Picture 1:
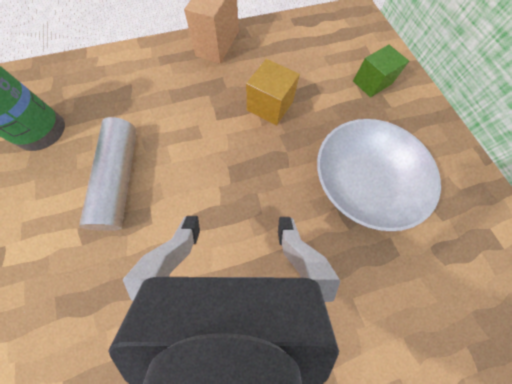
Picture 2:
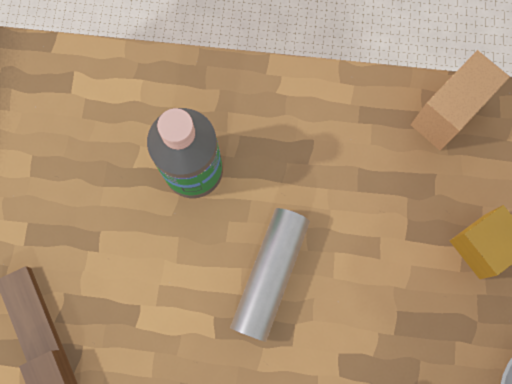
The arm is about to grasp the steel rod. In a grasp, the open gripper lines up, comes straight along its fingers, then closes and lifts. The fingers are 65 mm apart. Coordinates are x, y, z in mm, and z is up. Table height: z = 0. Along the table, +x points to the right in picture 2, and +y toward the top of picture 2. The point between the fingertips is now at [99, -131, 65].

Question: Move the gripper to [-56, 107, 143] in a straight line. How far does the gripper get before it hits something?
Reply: About 252 mm
